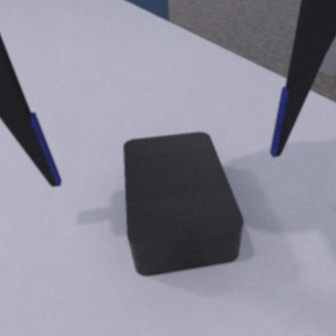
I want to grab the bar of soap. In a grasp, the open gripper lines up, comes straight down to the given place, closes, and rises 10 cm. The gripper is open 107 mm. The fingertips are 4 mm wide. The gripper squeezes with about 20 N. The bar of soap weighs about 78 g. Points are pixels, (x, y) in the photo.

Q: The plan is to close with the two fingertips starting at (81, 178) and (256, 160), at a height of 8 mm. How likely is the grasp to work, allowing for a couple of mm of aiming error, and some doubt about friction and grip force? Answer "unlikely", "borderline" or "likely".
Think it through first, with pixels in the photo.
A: Way in: clear.
The fingers overlap it by 16 mm from their tips.
Width at the pads: 51 mm
Once gripped, the pads press on it head-on.
Weight: about 78 g
Center of mass: (176, 194), 26 mm horizontally from the middle of where it's gripped
The pads can hold that.
Answer: likely
